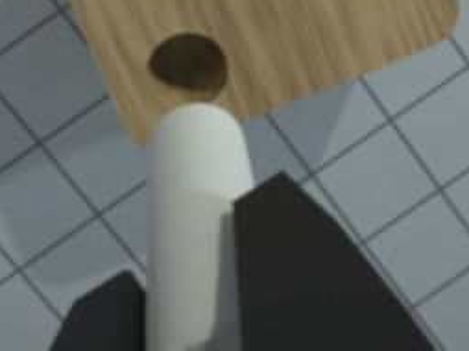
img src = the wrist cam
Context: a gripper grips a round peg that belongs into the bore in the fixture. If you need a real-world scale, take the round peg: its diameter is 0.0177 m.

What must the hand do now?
It's lined up and straight, so push it straight in.
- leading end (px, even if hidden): (196, 146)
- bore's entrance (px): (187, 71)
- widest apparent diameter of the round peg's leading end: 88 px
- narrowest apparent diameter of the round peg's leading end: 80 px
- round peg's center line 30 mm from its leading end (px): (209, 276)
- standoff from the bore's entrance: 26.4 mm
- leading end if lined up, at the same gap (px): (196, 146)
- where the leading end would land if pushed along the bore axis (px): (187, 71)
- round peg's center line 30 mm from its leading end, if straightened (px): (211, 277)
